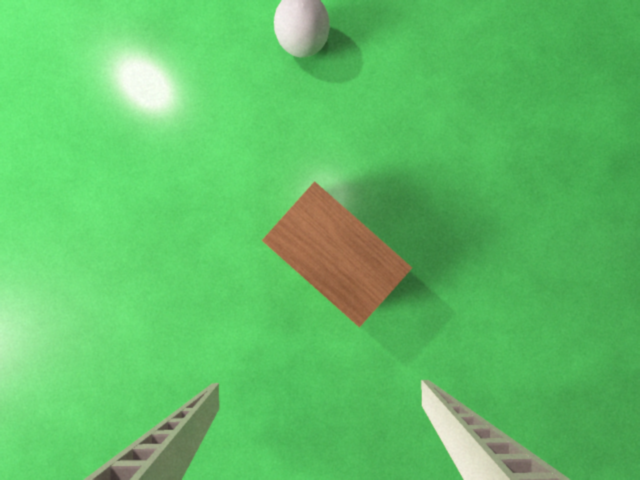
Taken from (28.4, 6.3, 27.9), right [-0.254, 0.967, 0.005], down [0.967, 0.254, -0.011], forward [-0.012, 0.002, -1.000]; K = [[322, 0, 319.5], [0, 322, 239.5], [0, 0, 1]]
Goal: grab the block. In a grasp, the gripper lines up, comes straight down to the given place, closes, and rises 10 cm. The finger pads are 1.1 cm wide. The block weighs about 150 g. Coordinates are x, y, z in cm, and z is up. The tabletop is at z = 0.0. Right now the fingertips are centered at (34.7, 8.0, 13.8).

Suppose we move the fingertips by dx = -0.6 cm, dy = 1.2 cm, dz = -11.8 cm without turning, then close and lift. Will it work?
No

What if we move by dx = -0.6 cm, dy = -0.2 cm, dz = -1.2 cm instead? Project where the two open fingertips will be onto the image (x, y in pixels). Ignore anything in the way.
(226, 371) and (413, 368)
